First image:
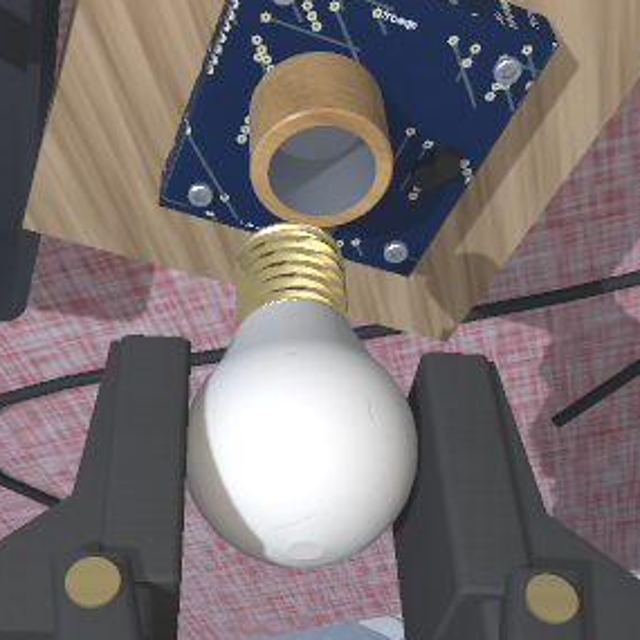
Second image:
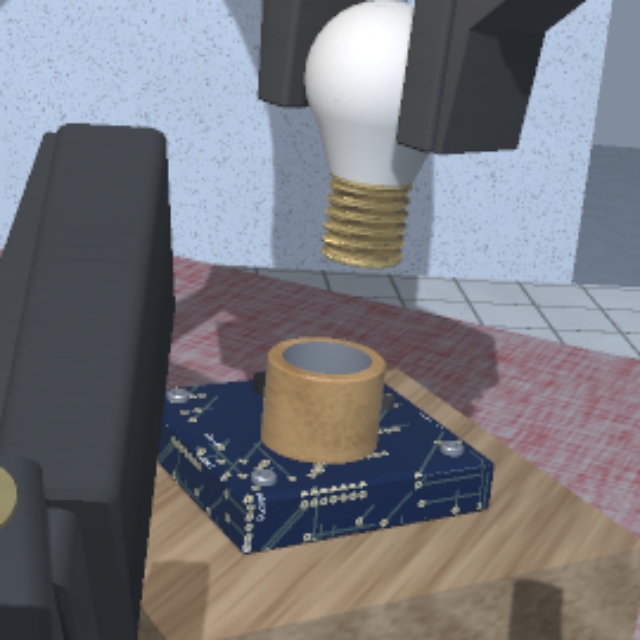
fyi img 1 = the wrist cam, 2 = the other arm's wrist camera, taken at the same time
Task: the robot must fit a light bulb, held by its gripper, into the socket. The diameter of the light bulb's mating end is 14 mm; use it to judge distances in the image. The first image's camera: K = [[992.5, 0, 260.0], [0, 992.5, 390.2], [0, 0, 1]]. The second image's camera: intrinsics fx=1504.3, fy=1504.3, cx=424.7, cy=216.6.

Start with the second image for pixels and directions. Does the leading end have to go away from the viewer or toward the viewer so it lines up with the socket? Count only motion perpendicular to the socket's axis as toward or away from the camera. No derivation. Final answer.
Away

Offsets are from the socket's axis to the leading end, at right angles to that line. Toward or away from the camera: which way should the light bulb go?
Away from the camera

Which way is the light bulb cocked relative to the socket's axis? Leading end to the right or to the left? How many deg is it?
1° left

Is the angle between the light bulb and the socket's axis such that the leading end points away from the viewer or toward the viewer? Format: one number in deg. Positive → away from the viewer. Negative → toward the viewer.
-2

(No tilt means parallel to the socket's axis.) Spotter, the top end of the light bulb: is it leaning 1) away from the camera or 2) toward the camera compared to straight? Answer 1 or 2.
1
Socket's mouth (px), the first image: (321, 172)
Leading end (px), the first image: (289, 260)
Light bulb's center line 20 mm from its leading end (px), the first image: (295, 380)
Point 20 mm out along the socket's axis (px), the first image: (331, 266)
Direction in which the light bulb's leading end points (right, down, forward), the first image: [-0.02, -0.77, 0.64]
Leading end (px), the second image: (360, 257)
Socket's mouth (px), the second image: (327, 357)
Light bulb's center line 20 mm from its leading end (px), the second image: (376, 139)
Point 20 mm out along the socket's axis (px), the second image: (338, 245)
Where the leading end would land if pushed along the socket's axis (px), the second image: (349, 367)
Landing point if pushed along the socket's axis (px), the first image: (284, 169)
